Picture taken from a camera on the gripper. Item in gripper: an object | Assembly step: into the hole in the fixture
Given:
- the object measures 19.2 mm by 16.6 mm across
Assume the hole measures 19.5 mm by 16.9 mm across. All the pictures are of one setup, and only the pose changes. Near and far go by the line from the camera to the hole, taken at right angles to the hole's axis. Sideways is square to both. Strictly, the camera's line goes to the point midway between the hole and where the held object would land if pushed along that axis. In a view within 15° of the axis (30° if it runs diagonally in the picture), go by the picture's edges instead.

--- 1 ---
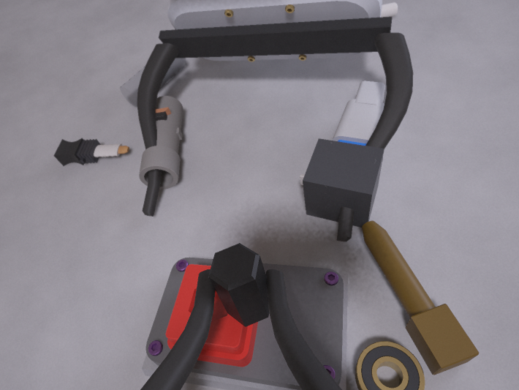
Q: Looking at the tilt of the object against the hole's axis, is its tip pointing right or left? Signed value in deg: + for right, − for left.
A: 0
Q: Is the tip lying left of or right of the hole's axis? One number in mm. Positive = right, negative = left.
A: 14
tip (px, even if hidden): [250, 305]
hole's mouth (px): [210, 301]

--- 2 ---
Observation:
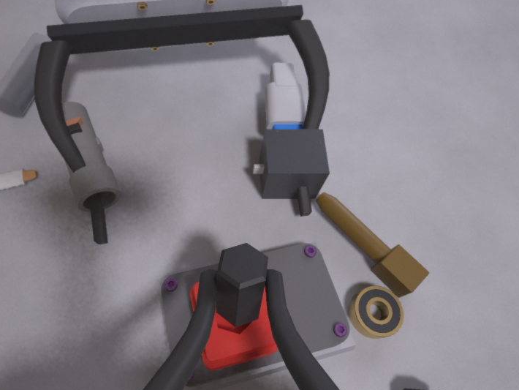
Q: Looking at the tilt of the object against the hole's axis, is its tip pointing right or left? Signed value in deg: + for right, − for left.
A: -1
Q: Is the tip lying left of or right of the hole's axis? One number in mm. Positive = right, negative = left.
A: 2
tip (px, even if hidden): [238, 306]
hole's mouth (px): [234, 311]

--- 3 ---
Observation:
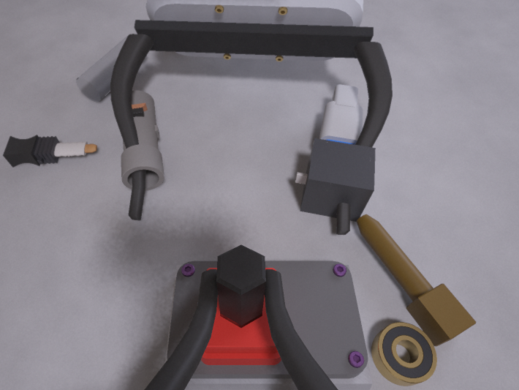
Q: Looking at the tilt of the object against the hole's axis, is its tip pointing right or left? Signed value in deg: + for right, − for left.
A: 0
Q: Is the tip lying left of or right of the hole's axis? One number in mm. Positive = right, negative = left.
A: 0
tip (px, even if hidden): [241, 303]
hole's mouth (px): [241, 304]

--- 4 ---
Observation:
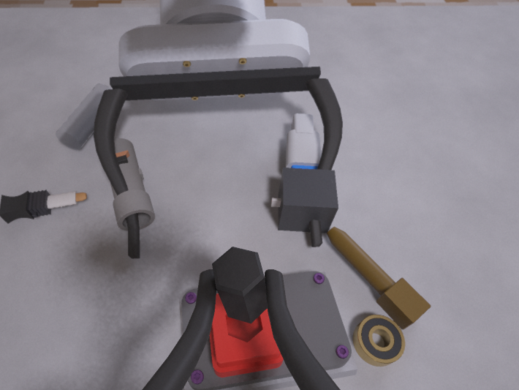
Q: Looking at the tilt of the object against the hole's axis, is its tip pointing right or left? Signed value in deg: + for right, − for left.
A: 6
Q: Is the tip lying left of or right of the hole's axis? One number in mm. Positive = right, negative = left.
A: 1
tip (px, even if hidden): [246, 301]
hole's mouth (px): [244, 322]

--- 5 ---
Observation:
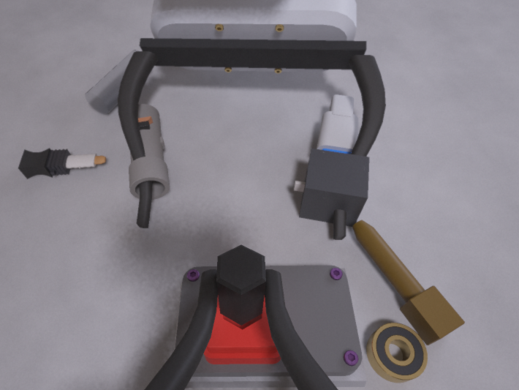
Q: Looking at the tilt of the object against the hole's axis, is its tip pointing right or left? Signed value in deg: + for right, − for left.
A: -1
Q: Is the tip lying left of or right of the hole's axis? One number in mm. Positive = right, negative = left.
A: 0
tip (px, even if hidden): [241, 303]
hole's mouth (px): [242, 307]

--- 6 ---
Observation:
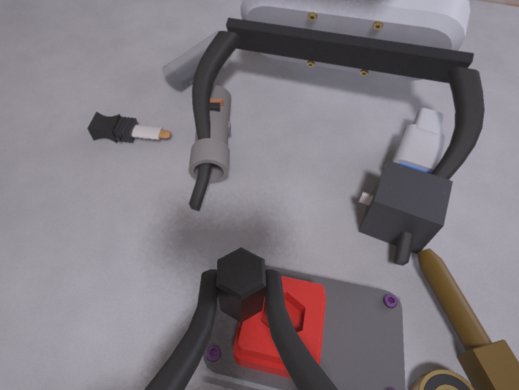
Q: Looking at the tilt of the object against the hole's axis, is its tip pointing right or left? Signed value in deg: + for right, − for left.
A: -1
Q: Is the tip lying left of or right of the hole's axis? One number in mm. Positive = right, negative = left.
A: -18
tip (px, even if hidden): [241, 299]
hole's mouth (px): [283, 314]
